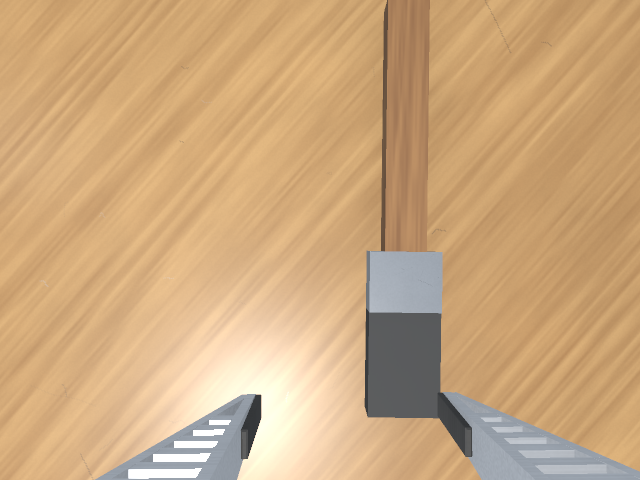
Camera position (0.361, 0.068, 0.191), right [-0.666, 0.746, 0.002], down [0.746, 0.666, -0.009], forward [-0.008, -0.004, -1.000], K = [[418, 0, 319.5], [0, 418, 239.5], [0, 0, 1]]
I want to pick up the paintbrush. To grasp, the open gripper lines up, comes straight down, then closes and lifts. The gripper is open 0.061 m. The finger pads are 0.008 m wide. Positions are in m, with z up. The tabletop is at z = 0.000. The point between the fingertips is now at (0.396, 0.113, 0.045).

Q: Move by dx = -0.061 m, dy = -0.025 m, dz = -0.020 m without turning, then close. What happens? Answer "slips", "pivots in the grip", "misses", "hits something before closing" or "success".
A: misses
